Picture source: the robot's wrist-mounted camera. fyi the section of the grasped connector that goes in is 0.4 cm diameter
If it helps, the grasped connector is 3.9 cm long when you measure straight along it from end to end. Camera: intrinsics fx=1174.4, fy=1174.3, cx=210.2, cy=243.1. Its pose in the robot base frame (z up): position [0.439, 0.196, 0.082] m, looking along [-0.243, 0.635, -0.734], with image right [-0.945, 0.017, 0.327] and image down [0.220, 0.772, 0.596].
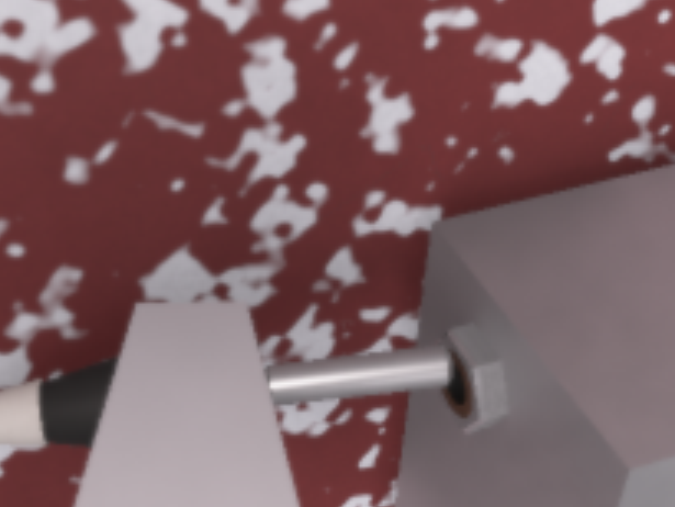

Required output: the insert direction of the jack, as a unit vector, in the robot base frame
[-1.00, 0.00, 0.00]
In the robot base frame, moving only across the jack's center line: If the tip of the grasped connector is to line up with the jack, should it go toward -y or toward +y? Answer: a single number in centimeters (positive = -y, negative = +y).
-0.22
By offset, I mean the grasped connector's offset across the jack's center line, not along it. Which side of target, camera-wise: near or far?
Near.
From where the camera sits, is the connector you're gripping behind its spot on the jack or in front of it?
In front
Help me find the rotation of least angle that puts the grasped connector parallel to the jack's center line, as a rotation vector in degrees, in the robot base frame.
[0, -15, -4]
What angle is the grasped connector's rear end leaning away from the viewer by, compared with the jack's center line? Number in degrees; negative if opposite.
13
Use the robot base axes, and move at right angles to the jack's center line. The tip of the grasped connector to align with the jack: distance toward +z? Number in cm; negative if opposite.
0.06
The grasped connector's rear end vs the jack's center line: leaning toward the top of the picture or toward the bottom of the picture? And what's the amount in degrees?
up, 9°
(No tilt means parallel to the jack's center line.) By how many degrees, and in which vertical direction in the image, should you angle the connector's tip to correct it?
9° up
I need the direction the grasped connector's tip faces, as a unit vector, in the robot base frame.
[-0.97, -0.07, 0.25]
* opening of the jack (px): (454, 382)
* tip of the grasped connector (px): (449, 364)
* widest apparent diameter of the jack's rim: 47 px
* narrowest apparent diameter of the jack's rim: 19 px
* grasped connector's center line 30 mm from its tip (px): (139, 401)
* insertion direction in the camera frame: [0.94, -0.22, 0.24]
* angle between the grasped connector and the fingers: 86°
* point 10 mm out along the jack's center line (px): (360, 409)
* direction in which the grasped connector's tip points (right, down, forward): [0.99, -0.12, 0.00]
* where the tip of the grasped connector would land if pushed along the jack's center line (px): (454, 363)
